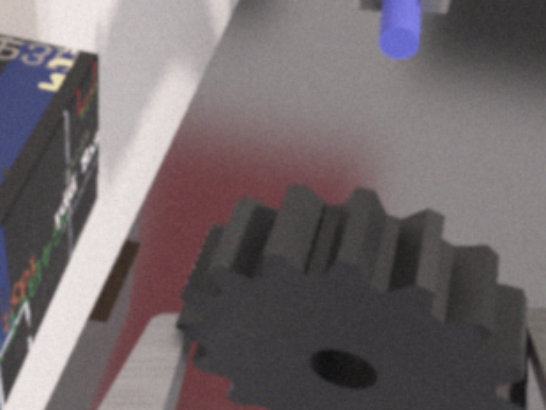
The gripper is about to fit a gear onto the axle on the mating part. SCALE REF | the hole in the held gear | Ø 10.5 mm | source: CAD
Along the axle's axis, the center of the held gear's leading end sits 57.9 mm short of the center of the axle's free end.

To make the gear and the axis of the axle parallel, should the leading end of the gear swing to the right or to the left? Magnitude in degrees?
7.3 deg left
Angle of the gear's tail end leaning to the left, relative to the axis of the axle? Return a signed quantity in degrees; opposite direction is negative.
7.3
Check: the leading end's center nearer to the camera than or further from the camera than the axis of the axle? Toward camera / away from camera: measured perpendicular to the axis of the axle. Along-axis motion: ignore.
further
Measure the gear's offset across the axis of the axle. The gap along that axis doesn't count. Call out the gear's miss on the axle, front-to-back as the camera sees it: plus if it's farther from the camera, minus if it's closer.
+6.9 mm
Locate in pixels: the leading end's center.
[359, 297]
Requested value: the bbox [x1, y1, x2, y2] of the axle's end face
[379, 27, 418, 58]
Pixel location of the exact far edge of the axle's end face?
[397, 58]
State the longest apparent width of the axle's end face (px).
40
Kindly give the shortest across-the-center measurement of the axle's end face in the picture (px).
31
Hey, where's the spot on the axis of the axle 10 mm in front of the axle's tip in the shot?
[397, 73]
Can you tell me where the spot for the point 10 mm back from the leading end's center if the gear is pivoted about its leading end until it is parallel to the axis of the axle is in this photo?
[354, 356]
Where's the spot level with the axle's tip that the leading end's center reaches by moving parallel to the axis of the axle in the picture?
[379, 66]
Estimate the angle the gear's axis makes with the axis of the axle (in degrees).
7.4
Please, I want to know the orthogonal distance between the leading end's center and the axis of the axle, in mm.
8.0
